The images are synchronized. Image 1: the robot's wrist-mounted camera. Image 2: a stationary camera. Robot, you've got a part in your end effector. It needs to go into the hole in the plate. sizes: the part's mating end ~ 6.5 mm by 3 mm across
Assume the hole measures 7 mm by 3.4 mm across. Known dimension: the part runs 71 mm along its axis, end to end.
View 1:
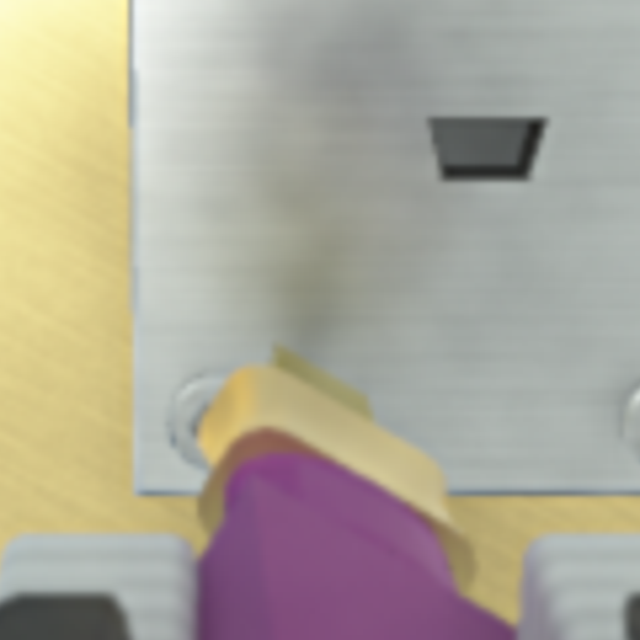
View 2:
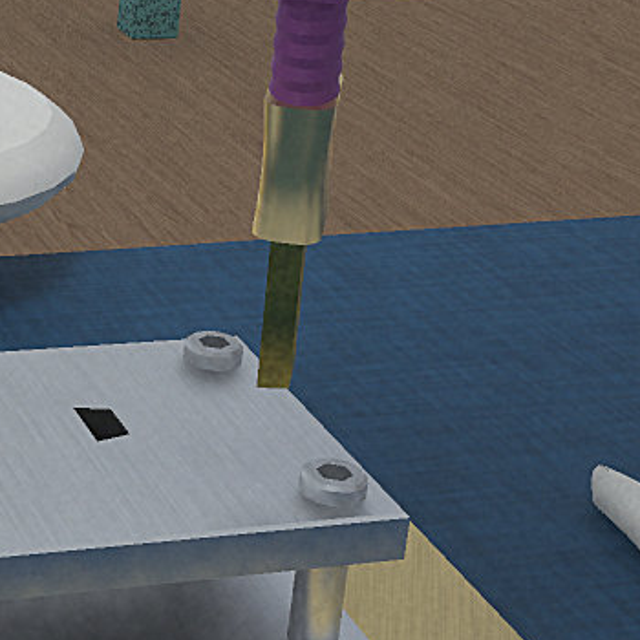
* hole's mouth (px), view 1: (486,149)
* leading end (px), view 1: (308,388)
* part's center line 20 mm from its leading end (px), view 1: (326,481)
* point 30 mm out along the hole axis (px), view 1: (566,236)
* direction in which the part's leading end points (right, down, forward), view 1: [0.00, -0.33, 0.94]
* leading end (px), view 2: (275,376)
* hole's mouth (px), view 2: (102,422)
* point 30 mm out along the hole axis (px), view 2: (127,146)
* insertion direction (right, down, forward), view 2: [-0.05, 0.95, 0.32]
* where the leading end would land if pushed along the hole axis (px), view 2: (265,466)
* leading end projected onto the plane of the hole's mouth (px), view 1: (302,350)
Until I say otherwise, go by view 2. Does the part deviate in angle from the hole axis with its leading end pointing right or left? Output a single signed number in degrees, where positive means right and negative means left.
1.1
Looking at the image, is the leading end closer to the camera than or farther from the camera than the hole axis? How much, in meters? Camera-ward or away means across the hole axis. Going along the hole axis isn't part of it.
0.0050 m closer
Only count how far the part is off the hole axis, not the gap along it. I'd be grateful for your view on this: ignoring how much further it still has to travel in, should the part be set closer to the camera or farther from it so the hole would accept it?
farther
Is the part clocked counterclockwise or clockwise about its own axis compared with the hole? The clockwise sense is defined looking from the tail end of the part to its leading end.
clockwise
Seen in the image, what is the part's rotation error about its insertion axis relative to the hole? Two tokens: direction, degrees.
clockwise 30.8
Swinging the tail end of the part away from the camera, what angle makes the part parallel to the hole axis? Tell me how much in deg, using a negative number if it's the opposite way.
0.5
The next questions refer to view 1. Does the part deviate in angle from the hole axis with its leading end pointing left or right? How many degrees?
0.0 degrees
